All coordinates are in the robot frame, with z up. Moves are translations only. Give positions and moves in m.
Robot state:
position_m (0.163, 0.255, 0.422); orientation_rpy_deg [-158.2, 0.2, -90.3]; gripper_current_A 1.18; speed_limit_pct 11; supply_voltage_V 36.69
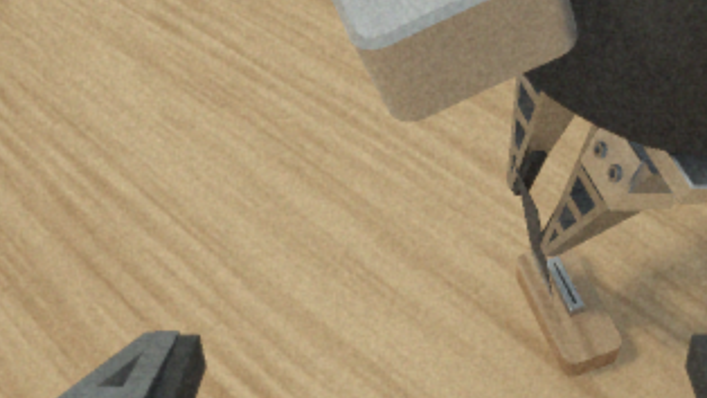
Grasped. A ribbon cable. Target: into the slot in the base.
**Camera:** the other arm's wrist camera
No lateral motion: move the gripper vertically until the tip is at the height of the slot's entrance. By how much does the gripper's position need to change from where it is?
(0.000, 0.000, -0.006)
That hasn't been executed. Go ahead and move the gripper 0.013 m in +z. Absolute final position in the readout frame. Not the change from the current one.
(0.163, 0.255, 0.435)
